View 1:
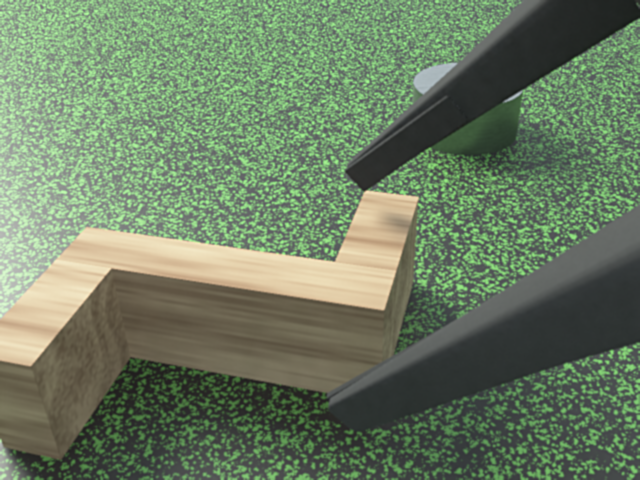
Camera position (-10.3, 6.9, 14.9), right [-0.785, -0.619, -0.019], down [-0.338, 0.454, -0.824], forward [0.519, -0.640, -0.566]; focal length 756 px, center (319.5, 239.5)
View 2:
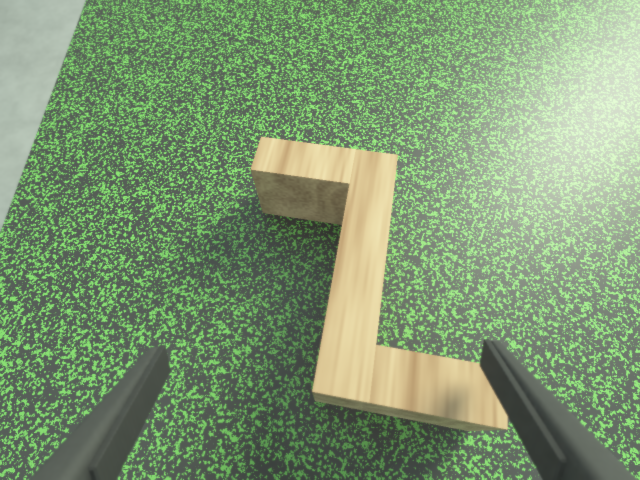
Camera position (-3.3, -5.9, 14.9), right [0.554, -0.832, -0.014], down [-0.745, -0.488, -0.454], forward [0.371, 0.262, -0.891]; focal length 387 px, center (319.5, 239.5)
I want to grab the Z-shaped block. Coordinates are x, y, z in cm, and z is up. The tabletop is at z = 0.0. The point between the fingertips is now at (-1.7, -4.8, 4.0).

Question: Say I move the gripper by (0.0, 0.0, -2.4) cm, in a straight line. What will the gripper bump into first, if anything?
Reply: The Z-shaped block

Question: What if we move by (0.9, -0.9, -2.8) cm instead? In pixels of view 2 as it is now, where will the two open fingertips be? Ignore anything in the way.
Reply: (235, 363) and (486, 358)

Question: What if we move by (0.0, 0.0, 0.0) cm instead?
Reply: (169, 358) and (482, 352)

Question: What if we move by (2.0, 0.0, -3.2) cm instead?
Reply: (238, 328) and (472, 323)

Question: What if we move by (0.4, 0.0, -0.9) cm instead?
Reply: (188, 352) and (474, 347)

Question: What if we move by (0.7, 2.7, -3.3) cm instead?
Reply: (160, 318) and (390, 314)
